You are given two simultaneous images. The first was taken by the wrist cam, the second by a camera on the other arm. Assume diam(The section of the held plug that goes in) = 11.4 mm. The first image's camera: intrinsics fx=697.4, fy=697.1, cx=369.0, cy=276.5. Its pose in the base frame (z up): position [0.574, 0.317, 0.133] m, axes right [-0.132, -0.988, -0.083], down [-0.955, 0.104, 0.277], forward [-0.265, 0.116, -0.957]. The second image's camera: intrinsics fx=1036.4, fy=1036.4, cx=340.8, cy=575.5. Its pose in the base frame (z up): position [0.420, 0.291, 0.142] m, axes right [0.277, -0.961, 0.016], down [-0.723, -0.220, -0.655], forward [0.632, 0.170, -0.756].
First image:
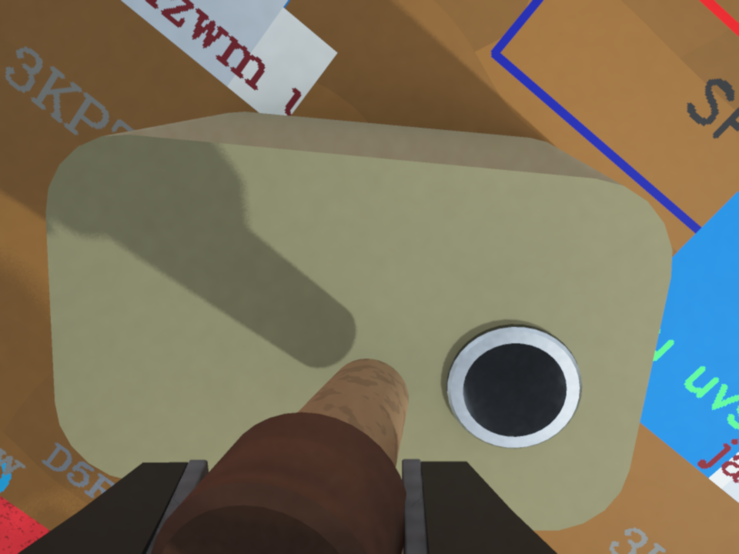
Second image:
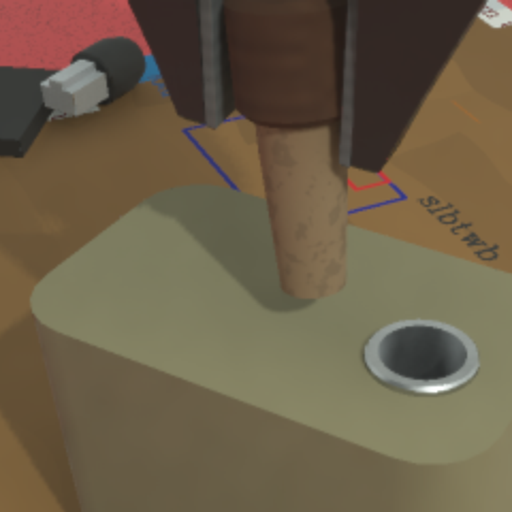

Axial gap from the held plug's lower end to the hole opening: 5.5 mm
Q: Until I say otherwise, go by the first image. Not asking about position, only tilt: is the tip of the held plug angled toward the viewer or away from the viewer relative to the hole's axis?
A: Away
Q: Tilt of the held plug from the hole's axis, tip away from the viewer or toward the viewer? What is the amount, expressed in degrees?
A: Away, 5°
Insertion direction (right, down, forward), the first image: [0.08, -0.28, 0.96]
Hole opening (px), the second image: (422, 352)
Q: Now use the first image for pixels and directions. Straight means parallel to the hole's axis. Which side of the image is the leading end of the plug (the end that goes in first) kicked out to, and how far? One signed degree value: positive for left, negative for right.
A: -6°
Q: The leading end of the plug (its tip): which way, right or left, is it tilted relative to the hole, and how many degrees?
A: Right, 6°
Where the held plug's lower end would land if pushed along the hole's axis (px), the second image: (313, 316)
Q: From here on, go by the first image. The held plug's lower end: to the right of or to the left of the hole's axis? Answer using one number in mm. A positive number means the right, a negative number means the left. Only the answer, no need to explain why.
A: -17.0
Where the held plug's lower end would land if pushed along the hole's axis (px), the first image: (372, 376)
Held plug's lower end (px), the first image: (369, 396)
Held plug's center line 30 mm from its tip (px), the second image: (295, 50)
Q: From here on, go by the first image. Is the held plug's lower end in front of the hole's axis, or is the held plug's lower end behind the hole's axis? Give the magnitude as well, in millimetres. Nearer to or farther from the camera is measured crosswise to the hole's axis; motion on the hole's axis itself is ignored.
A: In front, 2.4 mm
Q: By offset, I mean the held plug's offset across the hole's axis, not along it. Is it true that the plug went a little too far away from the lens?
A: No
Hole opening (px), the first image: (514, 390)
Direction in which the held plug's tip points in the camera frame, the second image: [0.05, 0.74, 0.67]
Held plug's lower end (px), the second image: (313, 283)
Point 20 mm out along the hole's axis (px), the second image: (434, 220)
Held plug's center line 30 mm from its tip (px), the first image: (289, 545)
